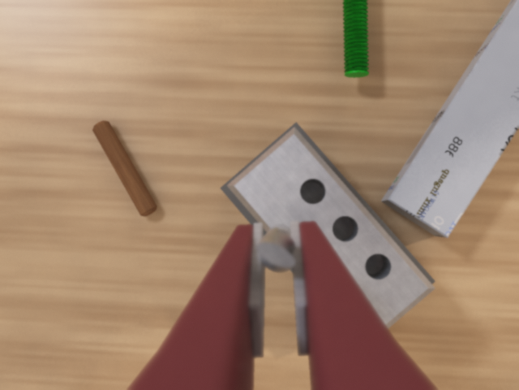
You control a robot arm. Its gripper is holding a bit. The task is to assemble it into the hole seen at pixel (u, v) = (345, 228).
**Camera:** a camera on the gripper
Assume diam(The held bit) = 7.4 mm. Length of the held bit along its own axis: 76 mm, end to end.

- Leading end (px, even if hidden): [280, 236]
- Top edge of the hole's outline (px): [345, 215]
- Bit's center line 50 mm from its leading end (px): [278, 246]
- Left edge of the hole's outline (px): [332, 228]
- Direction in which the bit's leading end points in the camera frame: [0.04, 0.02, 1.00]

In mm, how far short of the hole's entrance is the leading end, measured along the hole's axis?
Unclear from nearly end-on: about 8 to 29 mm. A side view would settle it.
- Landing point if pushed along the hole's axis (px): [281, 234]

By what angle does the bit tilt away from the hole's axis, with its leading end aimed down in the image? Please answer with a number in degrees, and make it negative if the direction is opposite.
-1

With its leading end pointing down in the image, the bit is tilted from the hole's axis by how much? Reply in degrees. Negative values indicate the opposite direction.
-1

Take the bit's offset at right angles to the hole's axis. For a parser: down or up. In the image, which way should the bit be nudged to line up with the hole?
up

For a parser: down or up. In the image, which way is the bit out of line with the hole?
down

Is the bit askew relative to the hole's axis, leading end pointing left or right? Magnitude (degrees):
Left, 1°
